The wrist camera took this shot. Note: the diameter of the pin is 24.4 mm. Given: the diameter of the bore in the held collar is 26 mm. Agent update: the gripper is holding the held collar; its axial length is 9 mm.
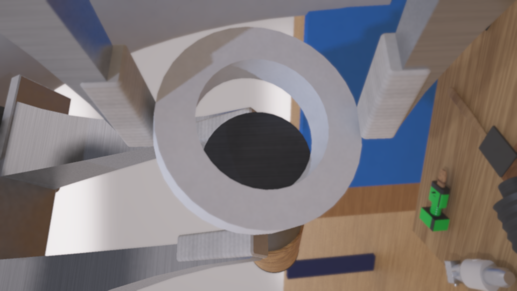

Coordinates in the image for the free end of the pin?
[255, 161]
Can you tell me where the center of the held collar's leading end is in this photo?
[253, 135]
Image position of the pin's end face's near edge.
[266, 215]
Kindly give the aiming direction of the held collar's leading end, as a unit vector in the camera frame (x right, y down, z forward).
[-0.26, 0.29, 0.92]
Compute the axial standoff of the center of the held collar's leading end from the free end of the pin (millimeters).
6.7
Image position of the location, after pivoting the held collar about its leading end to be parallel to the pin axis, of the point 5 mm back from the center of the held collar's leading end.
[251, 125]
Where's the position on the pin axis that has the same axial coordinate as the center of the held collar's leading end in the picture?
[253, 151]
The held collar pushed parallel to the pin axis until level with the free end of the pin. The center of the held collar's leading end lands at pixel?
[255, 147]
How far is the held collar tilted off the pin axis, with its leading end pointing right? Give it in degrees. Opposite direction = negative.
-17.7
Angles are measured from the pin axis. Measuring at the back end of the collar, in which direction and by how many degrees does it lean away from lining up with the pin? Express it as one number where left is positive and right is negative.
-17.7°
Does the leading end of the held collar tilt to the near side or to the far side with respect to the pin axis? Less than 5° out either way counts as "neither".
far side
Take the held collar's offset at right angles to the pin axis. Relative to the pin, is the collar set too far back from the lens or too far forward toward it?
Too far back from the lens, 3.4 mm.
